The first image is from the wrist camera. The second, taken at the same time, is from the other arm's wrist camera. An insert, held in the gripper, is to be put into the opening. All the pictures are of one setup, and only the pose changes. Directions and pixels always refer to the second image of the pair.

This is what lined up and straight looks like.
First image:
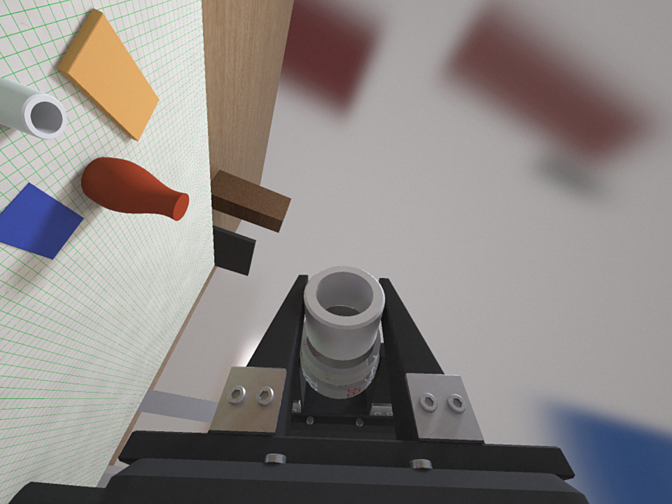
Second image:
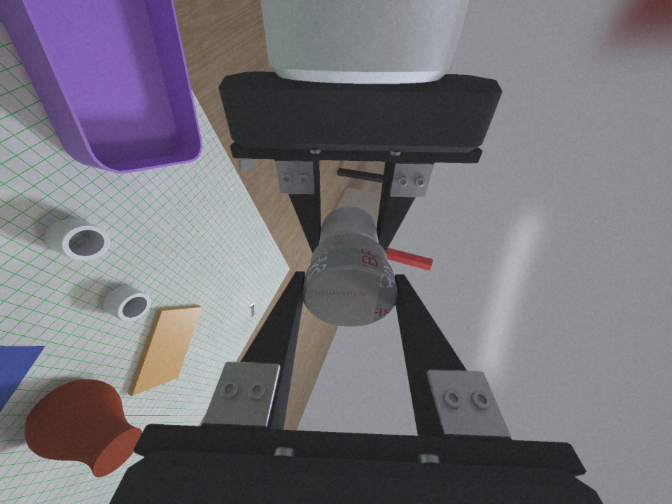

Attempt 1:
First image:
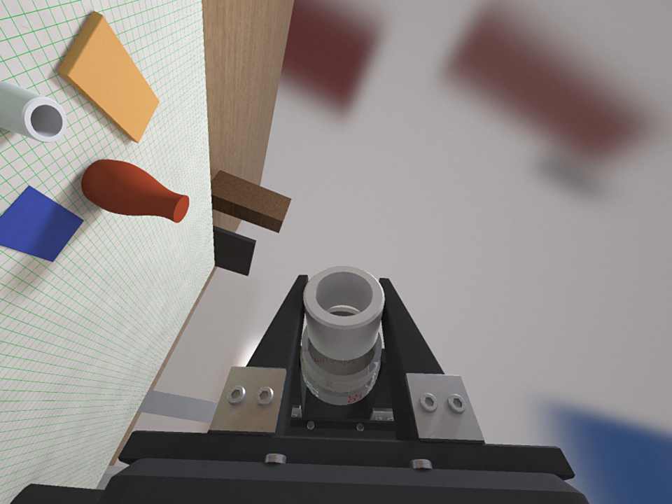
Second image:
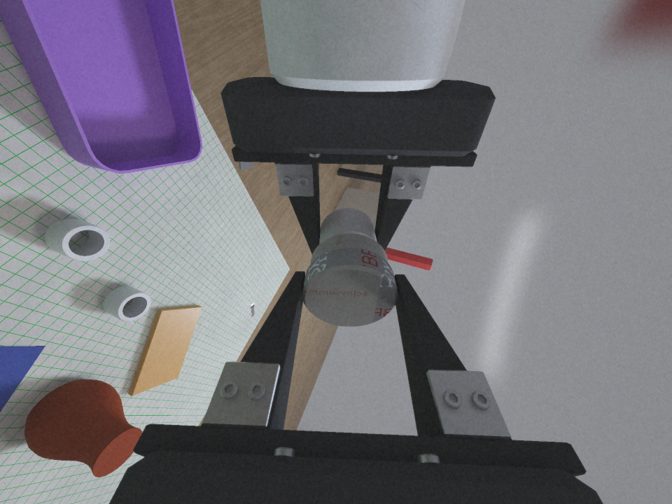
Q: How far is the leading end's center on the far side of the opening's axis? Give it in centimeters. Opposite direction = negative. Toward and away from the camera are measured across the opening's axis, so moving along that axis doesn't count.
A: 0.22
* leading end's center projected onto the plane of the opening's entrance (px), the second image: (348, 267)

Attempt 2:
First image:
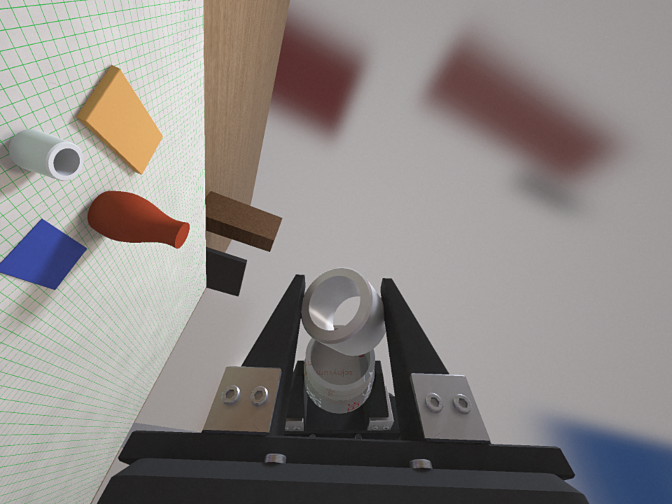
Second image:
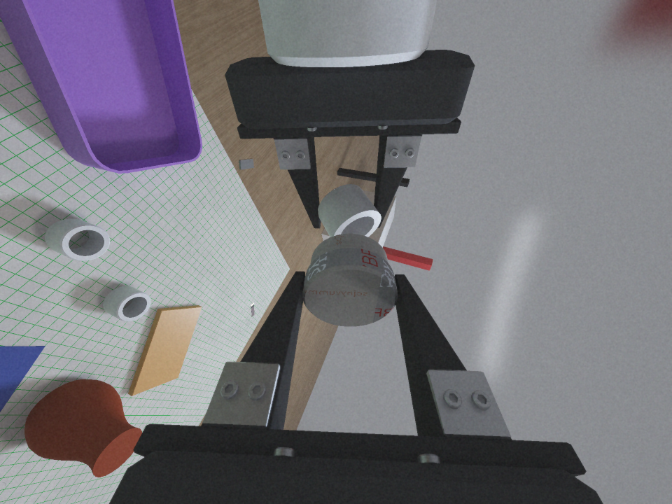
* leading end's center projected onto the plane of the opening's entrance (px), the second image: (359, 264)

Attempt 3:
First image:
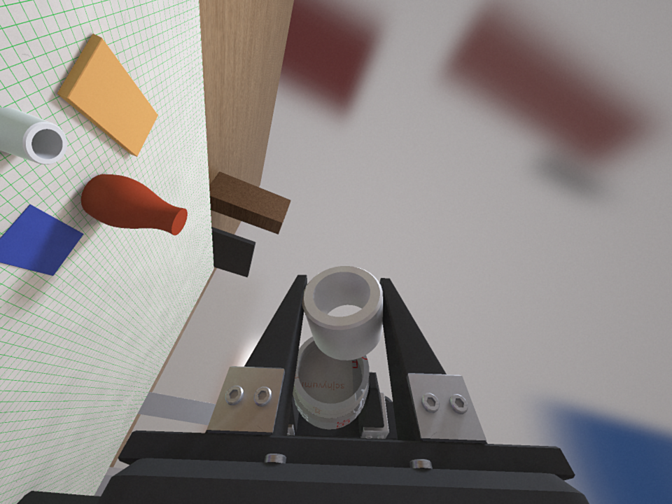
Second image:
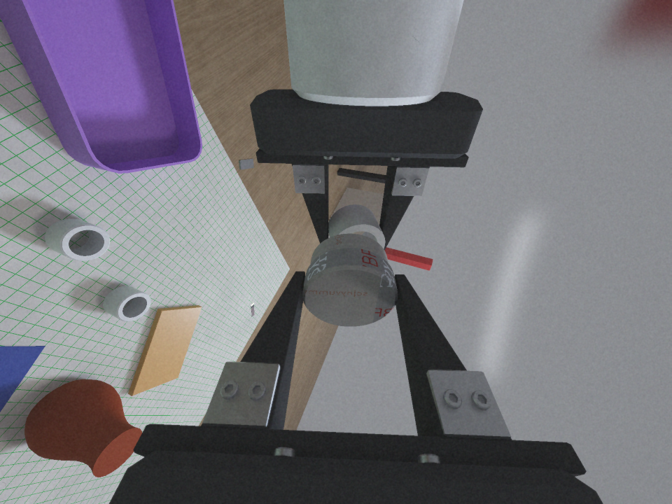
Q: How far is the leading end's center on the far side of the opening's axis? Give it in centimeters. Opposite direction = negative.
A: 0.92
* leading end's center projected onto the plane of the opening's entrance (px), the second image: (360, 275)

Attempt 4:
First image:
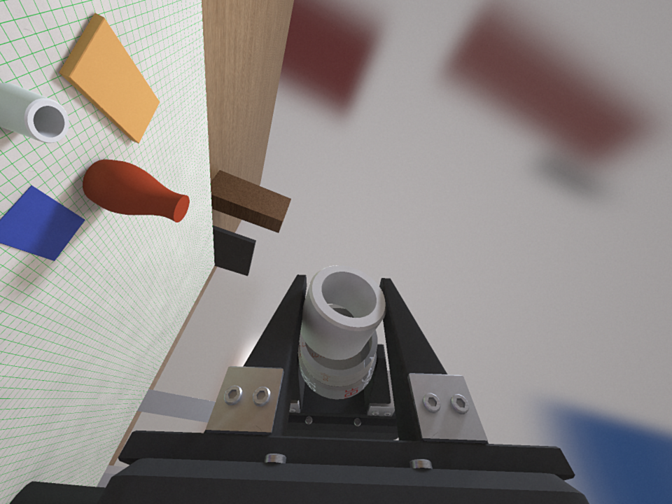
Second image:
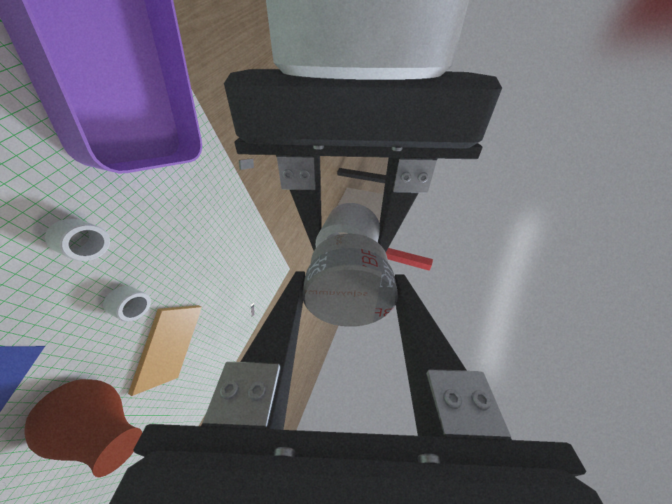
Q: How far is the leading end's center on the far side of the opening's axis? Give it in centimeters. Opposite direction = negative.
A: -0.08
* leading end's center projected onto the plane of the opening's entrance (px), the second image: (344, 263)
